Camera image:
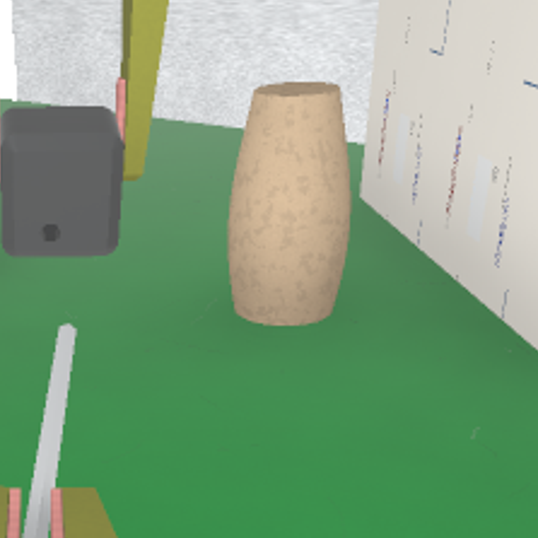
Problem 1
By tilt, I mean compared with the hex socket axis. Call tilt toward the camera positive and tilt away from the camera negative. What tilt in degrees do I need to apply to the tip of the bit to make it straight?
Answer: +7.3°
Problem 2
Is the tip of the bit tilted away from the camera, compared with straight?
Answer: Yes
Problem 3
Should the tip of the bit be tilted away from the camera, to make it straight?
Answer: No
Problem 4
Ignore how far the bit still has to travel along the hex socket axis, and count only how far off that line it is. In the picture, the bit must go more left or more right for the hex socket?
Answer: More left
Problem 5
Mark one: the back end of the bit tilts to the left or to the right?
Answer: left
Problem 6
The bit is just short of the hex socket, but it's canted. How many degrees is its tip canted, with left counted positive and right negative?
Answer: -6.5°
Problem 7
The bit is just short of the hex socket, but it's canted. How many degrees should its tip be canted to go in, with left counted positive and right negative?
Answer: +6.5°
